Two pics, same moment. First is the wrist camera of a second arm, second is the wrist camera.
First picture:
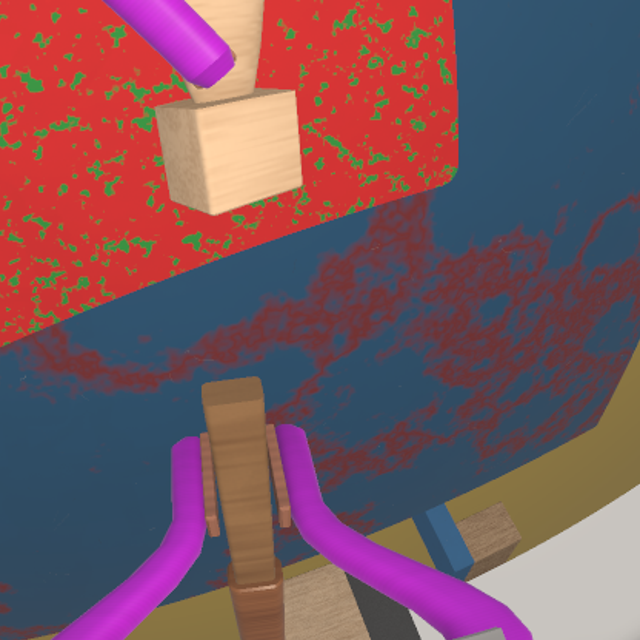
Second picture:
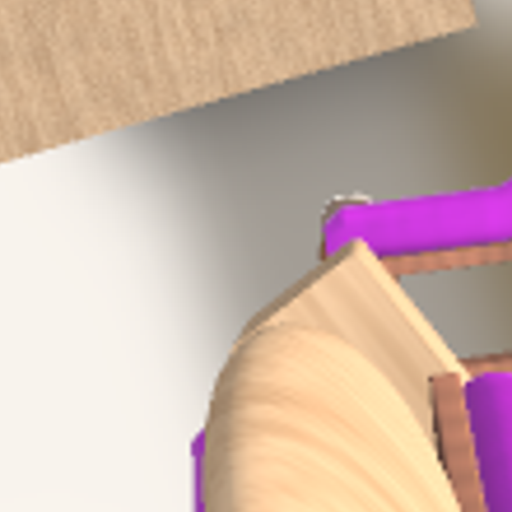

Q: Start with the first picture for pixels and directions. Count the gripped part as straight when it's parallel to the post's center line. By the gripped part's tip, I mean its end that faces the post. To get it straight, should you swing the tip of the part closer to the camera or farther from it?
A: farther
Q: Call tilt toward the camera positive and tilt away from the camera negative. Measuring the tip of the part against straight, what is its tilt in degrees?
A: +2°
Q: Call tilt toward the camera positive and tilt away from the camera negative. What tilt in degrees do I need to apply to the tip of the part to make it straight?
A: -2°
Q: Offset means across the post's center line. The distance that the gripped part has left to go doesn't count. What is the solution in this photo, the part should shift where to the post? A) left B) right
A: A
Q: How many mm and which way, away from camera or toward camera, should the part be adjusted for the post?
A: 1.4 mm toward the camera.
